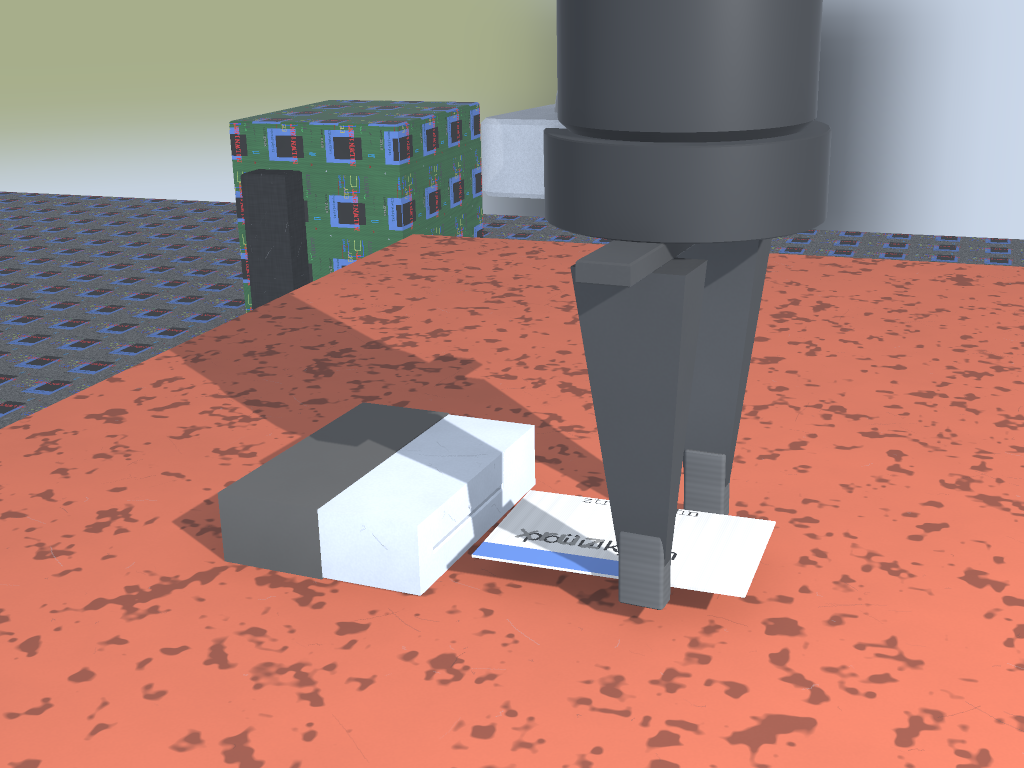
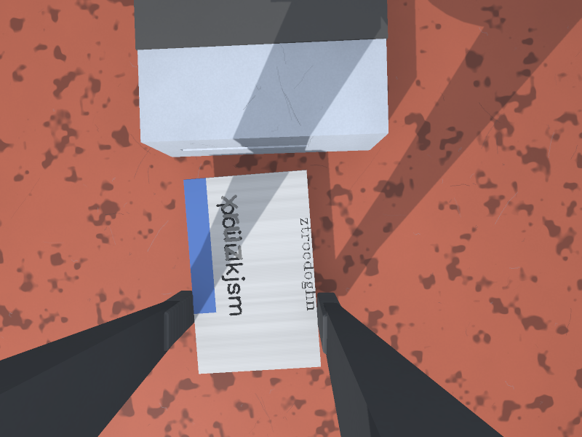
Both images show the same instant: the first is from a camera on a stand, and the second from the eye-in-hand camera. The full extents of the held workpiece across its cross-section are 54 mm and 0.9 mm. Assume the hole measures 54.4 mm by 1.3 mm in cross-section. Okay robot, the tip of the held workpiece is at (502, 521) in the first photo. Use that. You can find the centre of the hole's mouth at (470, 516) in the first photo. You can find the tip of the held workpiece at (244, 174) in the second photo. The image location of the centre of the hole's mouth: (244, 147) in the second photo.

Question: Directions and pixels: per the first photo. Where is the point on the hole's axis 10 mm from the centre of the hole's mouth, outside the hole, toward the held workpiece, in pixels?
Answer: (497, 520)

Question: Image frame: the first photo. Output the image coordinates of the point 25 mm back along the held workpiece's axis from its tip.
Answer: (573, 531)

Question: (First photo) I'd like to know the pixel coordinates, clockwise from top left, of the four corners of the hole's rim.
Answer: (435, 546), (501, 486), (501, 489), (435, 550)

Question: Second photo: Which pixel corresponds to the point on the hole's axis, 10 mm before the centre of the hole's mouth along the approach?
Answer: (244, 170)

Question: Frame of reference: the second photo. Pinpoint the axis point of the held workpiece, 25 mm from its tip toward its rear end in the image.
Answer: (249, 231)

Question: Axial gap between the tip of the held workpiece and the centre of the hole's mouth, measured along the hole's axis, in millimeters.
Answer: 11.7 mm

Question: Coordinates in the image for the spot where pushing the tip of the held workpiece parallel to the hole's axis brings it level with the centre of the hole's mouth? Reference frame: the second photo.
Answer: (243, 147)

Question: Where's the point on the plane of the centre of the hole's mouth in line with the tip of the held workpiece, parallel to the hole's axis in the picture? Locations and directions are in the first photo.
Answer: (470, 516)

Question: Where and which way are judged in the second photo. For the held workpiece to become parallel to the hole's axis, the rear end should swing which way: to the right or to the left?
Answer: Left

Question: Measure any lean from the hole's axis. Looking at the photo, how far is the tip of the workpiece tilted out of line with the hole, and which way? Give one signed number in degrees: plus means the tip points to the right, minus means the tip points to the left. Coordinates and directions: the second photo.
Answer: -3°
